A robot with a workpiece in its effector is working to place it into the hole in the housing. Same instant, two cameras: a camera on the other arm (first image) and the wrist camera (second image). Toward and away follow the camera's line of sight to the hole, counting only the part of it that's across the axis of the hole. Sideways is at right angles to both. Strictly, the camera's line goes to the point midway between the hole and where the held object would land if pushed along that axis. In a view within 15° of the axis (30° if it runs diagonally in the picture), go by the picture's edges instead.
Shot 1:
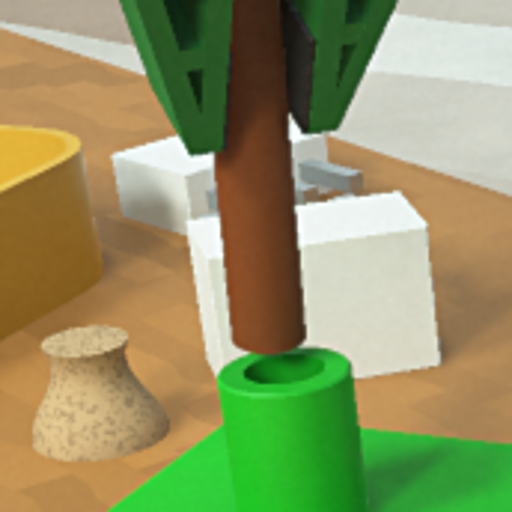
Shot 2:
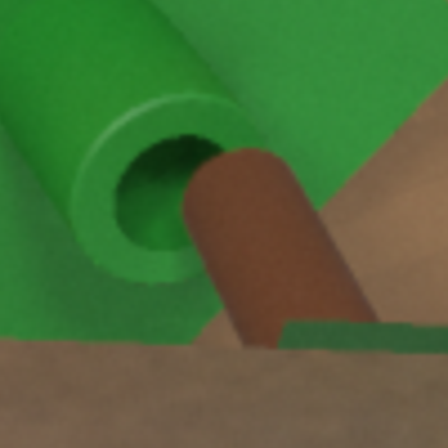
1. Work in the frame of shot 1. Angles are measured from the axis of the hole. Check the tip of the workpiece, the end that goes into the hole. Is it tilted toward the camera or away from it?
Away from it
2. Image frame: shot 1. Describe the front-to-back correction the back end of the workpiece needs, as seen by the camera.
Leaning away from the camera
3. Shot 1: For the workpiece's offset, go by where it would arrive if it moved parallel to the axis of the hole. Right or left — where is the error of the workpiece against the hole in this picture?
Left
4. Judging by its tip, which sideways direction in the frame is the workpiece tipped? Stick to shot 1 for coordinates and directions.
Left
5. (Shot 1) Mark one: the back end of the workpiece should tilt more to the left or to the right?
left
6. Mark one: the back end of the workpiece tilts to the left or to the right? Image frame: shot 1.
right
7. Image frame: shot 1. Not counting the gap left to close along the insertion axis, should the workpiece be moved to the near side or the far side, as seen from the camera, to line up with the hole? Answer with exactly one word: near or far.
near
